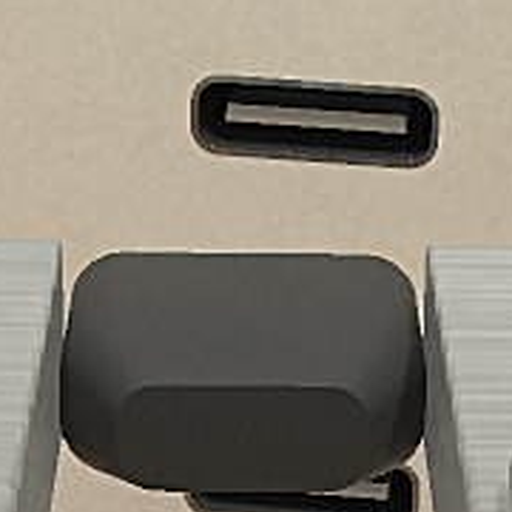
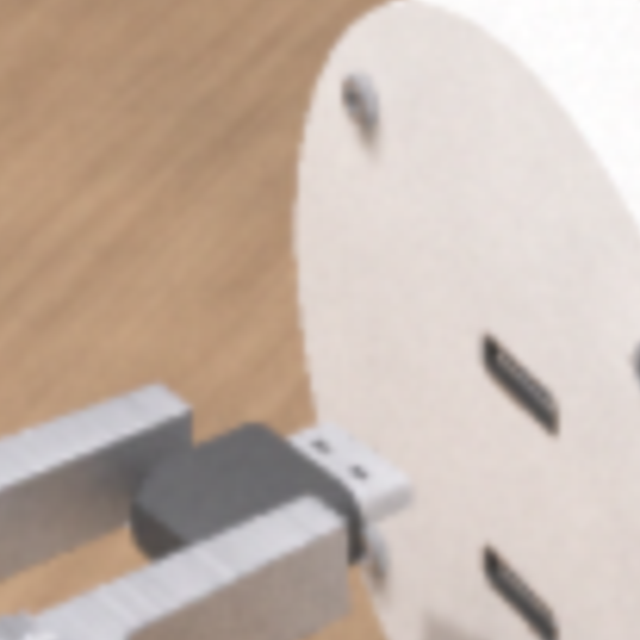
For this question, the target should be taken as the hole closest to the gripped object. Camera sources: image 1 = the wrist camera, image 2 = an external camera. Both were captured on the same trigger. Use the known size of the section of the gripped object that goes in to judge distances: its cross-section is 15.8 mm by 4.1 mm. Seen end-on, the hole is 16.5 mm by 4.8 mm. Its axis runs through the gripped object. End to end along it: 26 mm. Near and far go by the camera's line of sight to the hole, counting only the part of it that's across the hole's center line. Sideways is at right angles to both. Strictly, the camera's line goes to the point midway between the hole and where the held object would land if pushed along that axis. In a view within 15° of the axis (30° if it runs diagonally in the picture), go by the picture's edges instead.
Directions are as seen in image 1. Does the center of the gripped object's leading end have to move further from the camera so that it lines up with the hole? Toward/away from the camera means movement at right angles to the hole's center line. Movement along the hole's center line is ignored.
No

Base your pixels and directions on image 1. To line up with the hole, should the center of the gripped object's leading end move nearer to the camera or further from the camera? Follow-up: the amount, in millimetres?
Nearer, 6.3 mm

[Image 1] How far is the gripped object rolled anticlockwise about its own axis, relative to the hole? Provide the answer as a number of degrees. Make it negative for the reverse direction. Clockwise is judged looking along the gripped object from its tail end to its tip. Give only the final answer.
1

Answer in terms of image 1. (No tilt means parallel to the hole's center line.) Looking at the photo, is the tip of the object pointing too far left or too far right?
It's pointing too far left.
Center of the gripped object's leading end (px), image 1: [244, 278]
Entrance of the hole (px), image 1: [314, 121]
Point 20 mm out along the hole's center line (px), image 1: [273, 208]
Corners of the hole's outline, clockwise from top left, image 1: [198, 80], [433, 96], [430, 163], [197, 146]
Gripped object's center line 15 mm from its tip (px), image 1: [243, 365]
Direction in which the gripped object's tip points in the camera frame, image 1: [-0.02, -0.39, 0.92]
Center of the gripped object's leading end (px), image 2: [370, 462]
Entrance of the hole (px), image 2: [519, 384]
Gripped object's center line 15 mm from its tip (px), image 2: [255, 513]
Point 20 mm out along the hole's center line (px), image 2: [354, 433]
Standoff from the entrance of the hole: 17.0 mm
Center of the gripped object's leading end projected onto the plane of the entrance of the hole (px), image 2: [509, 421]
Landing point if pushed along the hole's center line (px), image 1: [280, 200]
